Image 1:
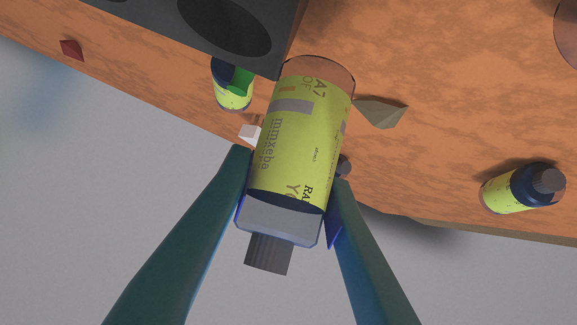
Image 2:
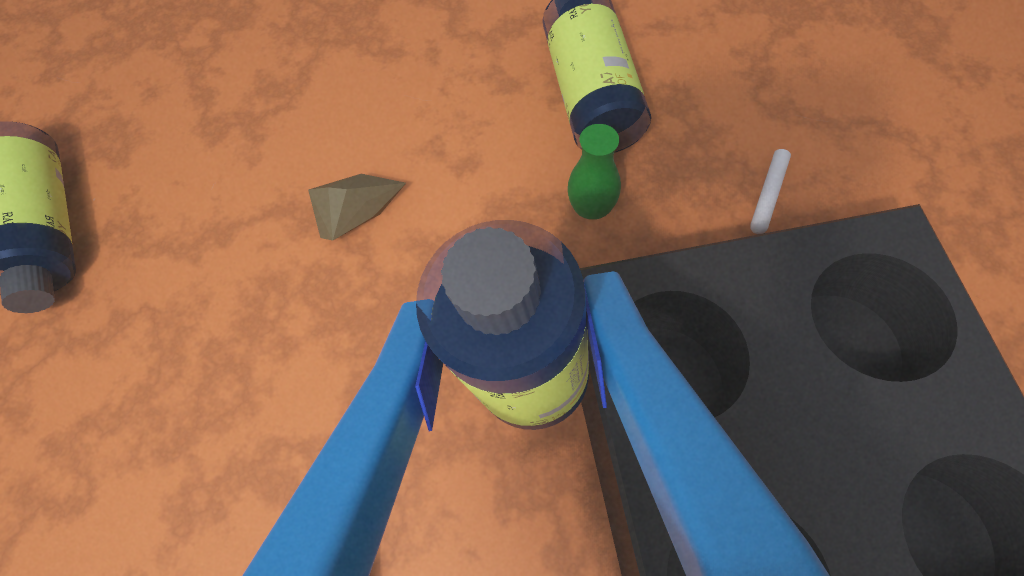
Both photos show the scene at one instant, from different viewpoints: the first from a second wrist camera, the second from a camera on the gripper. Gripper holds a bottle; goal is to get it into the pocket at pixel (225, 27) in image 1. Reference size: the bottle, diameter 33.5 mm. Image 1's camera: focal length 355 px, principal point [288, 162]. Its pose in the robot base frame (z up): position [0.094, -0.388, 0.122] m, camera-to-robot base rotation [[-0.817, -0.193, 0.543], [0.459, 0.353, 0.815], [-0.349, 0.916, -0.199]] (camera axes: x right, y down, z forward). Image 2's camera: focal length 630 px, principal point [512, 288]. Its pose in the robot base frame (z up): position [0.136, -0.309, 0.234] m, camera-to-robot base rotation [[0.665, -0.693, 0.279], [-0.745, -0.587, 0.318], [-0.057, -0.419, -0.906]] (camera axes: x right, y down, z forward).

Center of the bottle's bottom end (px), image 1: [318, 75]
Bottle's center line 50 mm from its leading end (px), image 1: [288, 183]
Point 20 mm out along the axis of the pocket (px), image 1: [206, 68]
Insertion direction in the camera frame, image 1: [0.35, -0.92, 0.20]
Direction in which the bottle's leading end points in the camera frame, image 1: [0.26, -0.93, 0.26]
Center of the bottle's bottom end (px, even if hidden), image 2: [532, 373]
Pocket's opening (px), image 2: [677, 354]
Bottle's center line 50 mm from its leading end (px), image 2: [512, 326]
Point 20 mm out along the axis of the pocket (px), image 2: [691, 330]
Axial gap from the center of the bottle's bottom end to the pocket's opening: 2.6 mm
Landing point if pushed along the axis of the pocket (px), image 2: [533, 376]
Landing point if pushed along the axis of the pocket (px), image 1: [320, 70]
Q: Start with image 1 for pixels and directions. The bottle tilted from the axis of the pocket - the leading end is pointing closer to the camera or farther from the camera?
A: Farther
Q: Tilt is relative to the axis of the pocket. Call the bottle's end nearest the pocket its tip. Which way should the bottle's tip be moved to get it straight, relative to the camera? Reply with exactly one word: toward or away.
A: toward
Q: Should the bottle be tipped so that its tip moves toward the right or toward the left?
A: Its tip should move toward the right.
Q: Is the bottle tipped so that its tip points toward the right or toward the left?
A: Its tip points toward the left.
